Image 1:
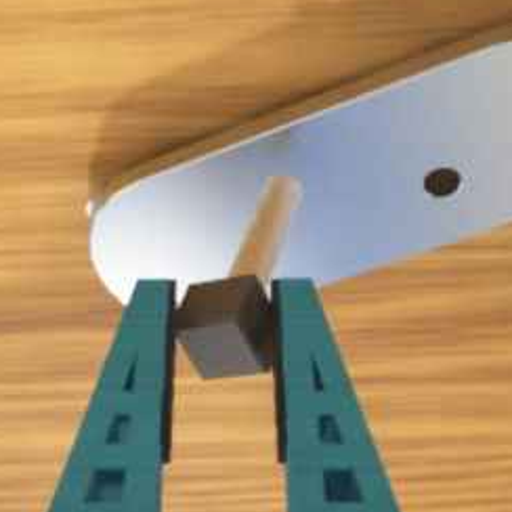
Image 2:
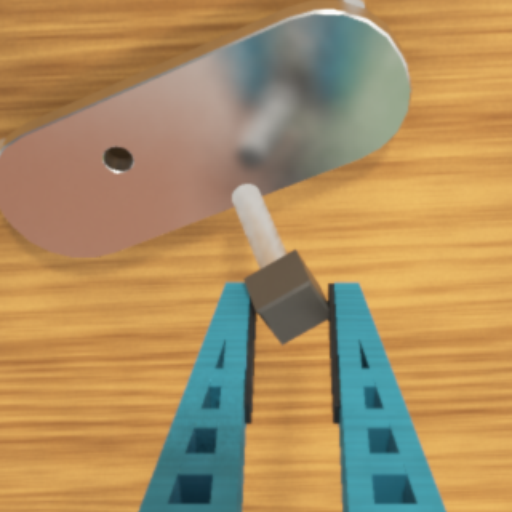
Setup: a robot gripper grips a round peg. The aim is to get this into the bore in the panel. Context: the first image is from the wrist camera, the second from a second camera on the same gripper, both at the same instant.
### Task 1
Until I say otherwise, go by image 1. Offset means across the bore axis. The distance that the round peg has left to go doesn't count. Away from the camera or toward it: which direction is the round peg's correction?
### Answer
Away from the camera.

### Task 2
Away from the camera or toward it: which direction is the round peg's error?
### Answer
Toward the camera.

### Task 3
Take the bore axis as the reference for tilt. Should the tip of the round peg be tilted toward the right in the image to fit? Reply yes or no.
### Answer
no

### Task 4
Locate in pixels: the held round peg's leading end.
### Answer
(284, 188)

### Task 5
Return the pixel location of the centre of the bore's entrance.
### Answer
(442, 183)

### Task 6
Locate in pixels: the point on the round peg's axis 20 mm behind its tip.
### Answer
(248, 277)

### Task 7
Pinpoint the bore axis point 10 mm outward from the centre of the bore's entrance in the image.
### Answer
(452, 224)

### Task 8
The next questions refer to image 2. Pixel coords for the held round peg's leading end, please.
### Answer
(245, 196)

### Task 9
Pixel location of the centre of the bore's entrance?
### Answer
(118, 159)

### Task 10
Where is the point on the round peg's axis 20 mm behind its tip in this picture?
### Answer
(273, 260)

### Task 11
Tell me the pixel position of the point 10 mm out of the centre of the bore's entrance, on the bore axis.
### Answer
(110, 190)

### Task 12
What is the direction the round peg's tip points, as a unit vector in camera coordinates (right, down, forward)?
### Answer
[-0.28, -0.60, 0.75]

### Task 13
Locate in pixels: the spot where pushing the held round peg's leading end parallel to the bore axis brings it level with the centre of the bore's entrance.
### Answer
(247, 176)

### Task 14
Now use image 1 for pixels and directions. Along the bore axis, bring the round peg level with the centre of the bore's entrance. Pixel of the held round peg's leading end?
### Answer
(282, 162)

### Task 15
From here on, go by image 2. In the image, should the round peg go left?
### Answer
Yes

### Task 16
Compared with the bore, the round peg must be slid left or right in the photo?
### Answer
Left
